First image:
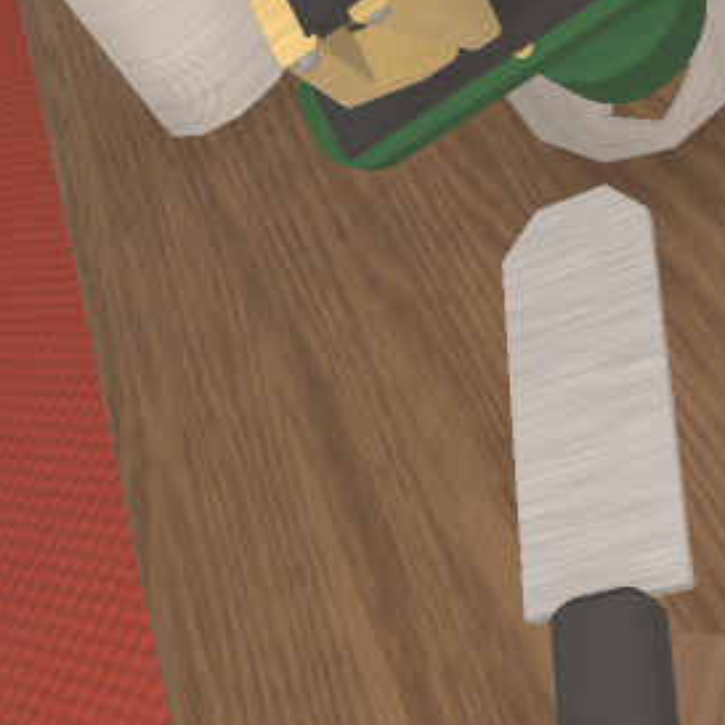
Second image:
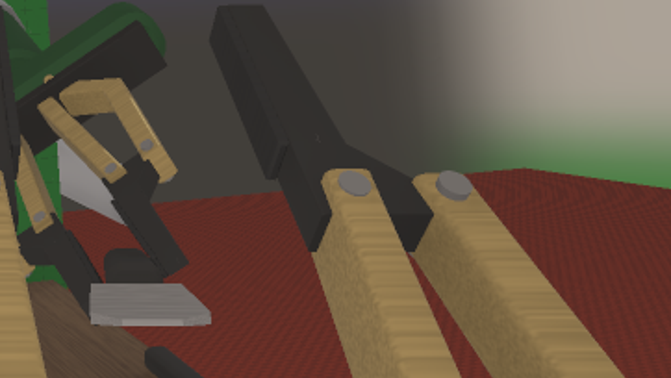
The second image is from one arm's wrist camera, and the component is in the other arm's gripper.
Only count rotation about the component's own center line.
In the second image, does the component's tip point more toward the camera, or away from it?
Toward
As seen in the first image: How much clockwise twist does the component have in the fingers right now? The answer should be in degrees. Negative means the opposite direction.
-31.5
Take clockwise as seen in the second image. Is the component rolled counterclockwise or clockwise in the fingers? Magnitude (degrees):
31.5 degrees clockwise
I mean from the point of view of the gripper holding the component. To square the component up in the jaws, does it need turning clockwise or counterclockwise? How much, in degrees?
31.5 degrees clockwise
